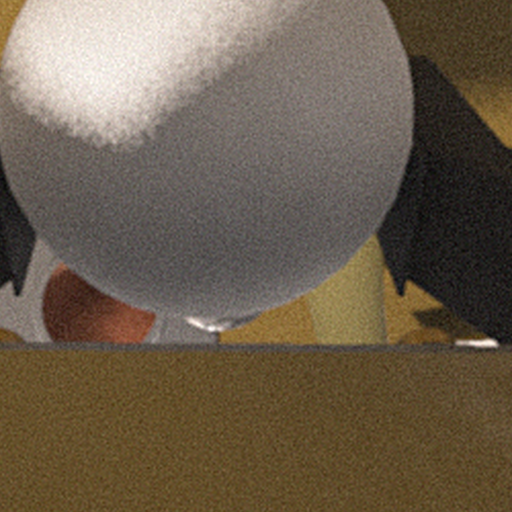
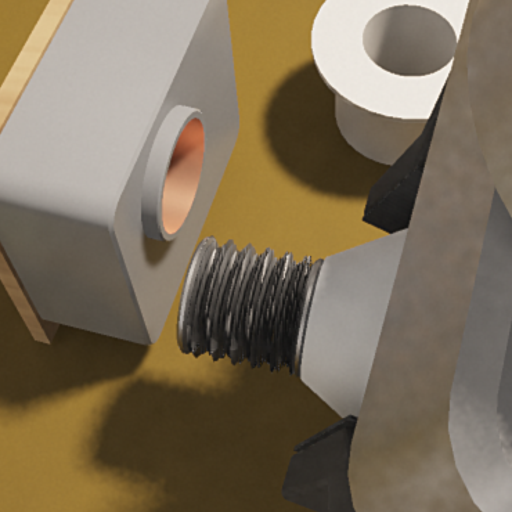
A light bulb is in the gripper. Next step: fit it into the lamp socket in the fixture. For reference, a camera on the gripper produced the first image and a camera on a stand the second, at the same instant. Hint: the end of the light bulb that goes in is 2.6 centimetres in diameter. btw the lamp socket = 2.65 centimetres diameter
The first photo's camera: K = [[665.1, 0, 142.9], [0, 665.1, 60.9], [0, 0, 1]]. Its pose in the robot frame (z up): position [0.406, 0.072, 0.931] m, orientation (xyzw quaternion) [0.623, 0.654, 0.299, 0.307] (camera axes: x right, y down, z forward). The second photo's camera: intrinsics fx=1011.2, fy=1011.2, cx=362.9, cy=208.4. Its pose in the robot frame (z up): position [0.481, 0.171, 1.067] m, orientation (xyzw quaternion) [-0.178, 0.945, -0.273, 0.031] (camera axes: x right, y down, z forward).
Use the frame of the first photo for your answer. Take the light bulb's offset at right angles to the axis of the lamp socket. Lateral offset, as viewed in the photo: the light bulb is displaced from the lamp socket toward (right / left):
Right
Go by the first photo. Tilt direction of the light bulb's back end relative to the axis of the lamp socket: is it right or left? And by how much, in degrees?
Left, 3 degrees
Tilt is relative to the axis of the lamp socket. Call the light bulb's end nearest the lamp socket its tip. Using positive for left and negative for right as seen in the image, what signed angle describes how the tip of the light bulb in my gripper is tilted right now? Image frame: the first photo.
-3°
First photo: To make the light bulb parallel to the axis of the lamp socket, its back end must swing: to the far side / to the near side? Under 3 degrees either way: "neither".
neither
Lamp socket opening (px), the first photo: (99, 300)
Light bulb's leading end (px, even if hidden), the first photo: (218, 270)
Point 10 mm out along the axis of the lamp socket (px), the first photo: (93, 283)
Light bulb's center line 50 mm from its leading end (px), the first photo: (203, 140)
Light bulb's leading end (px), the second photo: (193, 294)
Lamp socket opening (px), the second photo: (184, 175)
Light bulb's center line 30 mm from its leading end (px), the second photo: (333, 322)
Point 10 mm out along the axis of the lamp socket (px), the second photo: (227, 185)
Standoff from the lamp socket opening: 11.1 mm
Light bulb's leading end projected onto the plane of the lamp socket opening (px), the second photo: (143, 281)
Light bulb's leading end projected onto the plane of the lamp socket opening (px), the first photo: (217, 289)
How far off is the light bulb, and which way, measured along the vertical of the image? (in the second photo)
24.3 mm toward the bottom
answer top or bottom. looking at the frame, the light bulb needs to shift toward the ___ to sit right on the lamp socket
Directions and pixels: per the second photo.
top
